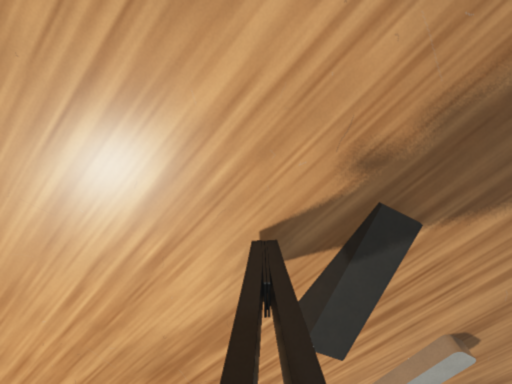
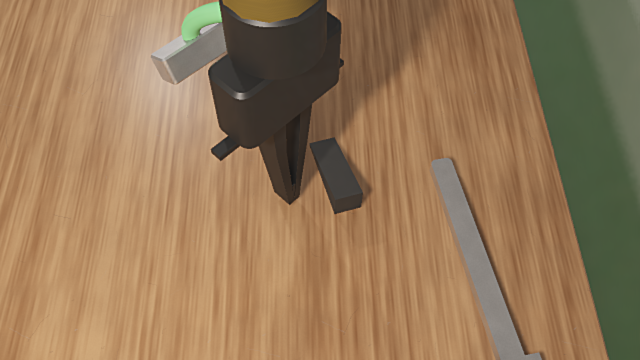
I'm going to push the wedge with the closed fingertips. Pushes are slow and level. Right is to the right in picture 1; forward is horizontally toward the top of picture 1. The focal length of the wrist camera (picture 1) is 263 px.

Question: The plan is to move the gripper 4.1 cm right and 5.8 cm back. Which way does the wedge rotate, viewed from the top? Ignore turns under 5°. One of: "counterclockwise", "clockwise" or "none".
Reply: counterclockwise
